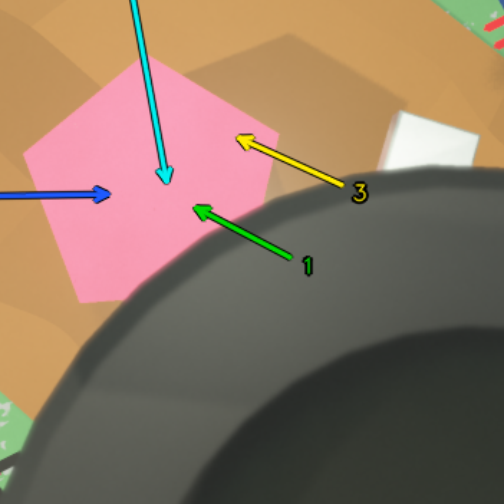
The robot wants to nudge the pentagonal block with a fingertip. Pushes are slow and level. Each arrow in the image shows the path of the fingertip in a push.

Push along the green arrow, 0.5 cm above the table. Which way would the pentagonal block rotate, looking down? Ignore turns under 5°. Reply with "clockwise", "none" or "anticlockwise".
none
